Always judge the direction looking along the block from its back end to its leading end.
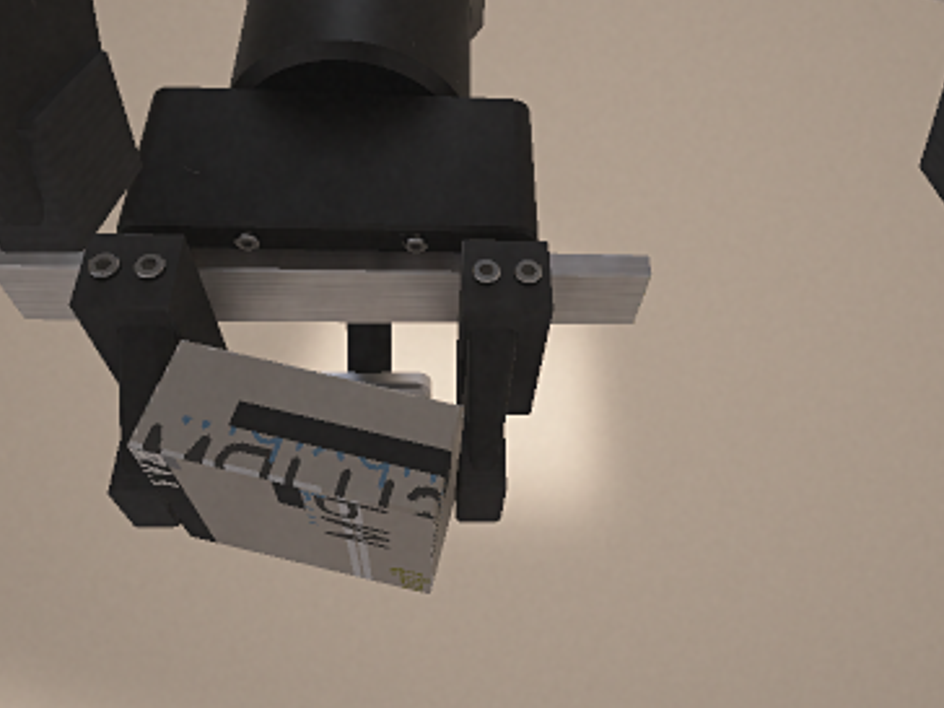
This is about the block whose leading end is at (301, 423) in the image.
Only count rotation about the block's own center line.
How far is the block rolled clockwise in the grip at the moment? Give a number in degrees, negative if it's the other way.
-14.3

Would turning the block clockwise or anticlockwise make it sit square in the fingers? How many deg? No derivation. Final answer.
Clockwise, 14.3°
